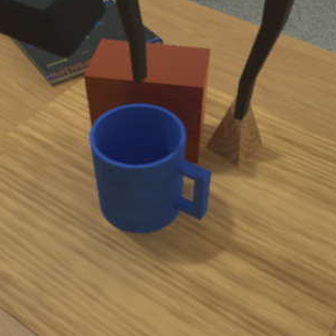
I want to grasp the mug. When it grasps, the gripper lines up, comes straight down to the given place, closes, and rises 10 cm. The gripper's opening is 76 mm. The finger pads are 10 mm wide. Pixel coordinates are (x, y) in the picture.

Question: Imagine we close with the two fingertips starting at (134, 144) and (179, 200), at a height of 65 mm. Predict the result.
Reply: It's held firmly, and lifts cleanly.
